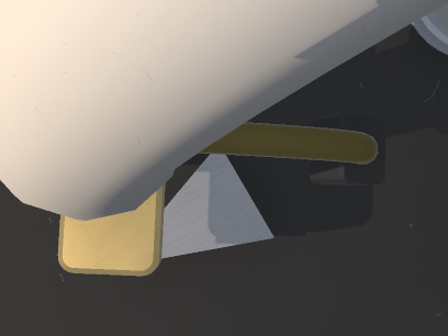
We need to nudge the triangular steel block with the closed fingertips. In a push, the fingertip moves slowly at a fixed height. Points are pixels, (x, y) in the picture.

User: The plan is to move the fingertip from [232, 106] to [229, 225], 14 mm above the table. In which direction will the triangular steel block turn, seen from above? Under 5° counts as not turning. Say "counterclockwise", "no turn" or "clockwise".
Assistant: clockwise
